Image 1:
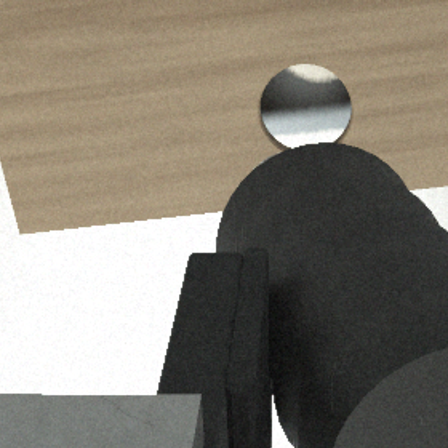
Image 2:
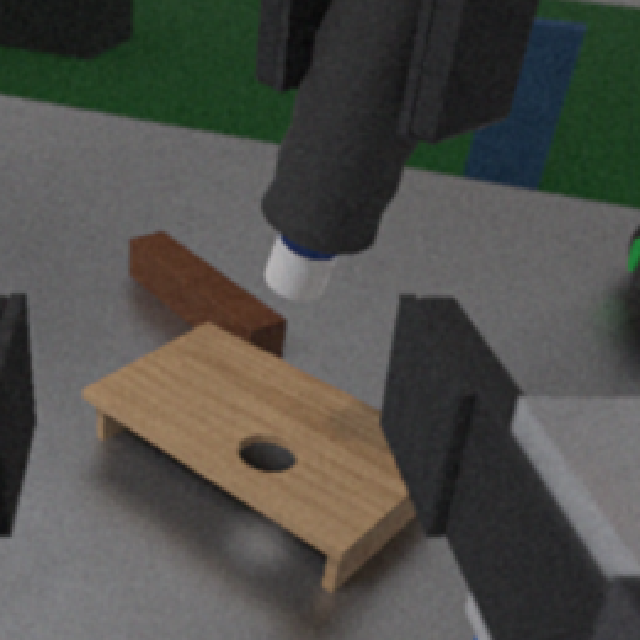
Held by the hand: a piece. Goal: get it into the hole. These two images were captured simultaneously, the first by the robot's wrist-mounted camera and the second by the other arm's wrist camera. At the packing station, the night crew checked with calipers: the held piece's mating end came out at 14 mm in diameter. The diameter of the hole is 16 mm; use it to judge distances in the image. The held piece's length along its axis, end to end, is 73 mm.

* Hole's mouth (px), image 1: (305, 111)
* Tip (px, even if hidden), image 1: (289, 199)
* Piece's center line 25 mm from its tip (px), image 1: (332, 265)
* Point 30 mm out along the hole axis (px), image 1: (302, 169)
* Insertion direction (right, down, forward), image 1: [-0.01, -0.51, 0.86]
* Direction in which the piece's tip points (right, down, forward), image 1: [-0.24, -0.47, 0.85]
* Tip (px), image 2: (293, 282)
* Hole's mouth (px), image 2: (268, 452)
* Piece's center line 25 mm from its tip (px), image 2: (329, 190)
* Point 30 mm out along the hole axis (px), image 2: (281, 356)
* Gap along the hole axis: 48.7 mm
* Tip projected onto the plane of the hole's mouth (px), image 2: (270, 445)
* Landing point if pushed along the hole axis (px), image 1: (297, 97)
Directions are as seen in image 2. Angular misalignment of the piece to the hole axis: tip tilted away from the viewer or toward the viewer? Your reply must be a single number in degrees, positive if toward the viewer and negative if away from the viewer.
-7.4
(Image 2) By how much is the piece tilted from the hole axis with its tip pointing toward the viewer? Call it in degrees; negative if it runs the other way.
-7.4
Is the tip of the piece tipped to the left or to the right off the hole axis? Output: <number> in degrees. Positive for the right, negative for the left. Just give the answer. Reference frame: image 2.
-11.2
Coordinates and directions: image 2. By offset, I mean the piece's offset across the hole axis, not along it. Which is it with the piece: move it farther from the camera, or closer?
Move it closer to the camera, 2.7 mm.
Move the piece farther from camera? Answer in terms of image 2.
No
